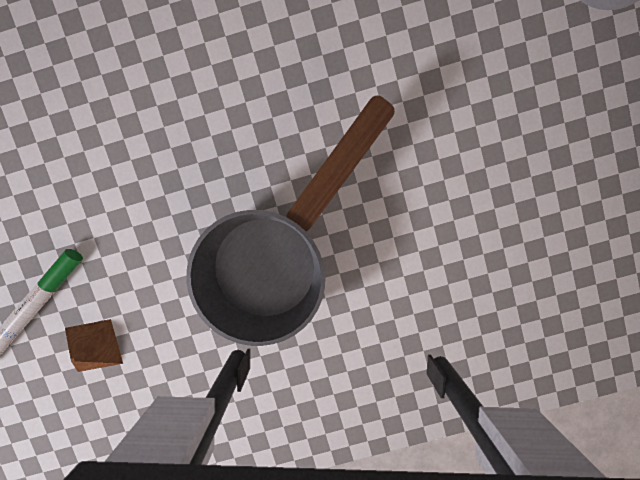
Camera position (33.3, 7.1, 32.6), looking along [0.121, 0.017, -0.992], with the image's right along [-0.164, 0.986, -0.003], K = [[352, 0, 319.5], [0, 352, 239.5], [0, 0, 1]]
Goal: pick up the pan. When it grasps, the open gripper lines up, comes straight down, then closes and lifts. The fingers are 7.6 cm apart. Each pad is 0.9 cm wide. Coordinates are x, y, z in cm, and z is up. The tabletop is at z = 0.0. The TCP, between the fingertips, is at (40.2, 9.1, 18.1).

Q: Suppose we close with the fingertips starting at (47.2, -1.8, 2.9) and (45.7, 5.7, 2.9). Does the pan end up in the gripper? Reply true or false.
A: false
